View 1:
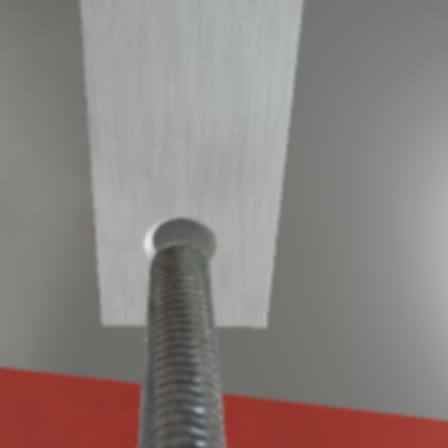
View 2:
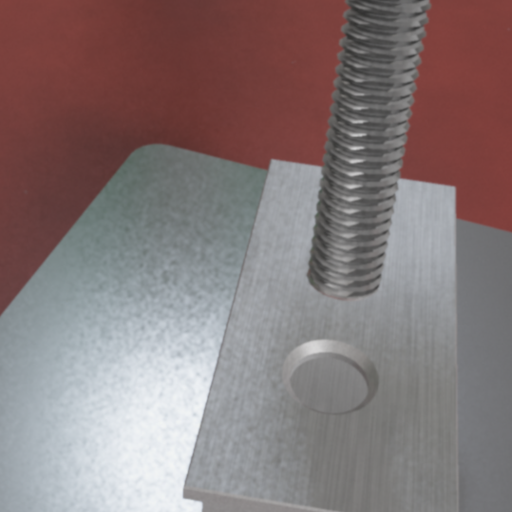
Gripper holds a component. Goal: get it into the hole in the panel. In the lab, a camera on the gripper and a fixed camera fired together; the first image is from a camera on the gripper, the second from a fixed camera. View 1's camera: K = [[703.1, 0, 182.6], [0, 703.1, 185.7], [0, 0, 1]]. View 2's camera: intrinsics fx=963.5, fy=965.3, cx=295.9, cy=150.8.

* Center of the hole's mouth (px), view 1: (180, 245)
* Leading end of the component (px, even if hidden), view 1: (179, 266)
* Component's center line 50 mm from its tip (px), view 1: (181, 397)
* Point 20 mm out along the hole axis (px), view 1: (180, 292)
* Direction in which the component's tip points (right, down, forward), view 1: [-0.01, -0.41, 0.91]
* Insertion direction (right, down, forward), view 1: [0.00, -0.56, 0.83]
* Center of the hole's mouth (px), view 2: (330, 375)
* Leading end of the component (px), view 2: (343, 281)
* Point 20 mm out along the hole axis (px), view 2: (341, 308)
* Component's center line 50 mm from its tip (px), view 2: (379, 58)
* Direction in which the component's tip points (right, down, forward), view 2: [-0.12, 0.90, 0.42]
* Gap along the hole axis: 19.5 mm
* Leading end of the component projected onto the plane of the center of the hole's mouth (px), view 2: (332, 346)
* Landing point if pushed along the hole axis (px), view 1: (179, 221)
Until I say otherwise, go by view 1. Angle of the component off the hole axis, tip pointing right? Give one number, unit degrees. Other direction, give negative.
0
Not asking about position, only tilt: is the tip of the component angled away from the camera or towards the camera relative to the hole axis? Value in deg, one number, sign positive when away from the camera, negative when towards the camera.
10
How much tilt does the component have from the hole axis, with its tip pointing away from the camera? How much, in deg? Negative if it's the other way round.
10
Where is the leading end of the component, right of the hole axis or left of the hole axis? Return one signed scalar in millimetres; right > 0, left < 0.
-0.2
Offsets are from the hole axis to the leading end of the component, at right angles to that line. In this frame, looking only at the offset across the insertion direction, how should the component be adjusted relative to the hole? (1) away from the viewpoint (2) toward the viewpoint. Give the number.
1
